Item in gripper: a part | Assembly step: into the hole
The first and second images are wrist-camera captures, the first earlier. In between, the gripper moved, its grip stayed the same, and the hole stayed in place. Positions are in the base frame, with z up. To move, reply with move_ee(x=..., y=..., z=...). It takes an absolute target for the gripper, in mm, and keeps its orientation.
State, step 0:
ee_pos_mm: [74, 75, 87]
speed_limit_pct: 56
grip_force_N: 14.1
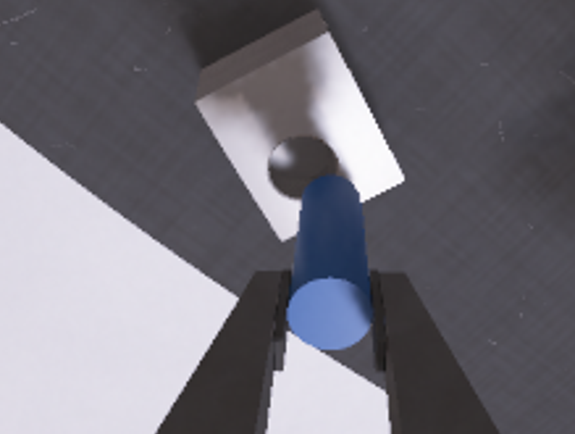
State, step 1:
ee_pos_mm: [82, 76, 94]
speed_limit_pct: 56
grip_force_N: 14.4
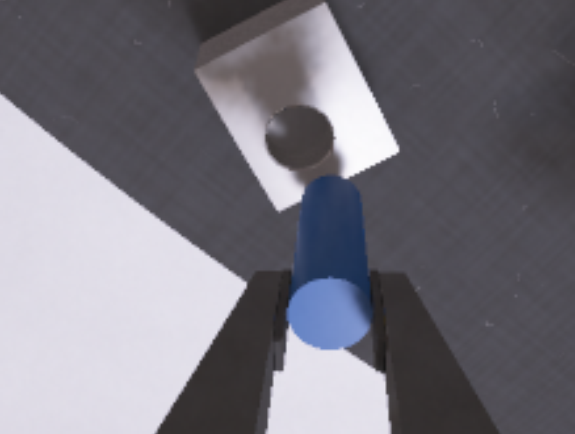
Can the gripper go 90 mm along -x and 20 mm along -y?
move_ee(x=-8, y=56, z=94)
